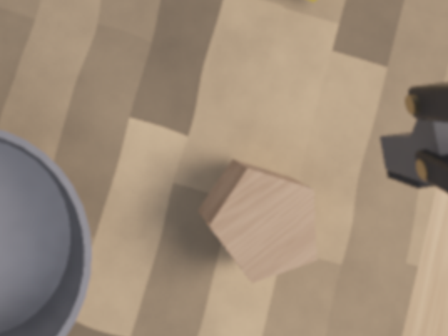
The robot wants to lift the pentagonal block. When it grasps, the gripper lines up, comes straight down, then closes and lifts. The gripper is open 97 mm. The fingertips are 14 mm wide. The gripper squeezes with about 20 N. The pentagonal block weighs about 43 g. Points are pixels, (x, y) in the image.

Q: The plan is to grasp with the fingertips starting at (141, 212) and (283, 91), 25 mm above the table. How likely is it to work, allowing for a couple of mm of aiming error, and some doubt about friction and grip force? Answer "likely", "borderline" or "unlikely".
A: unlikely
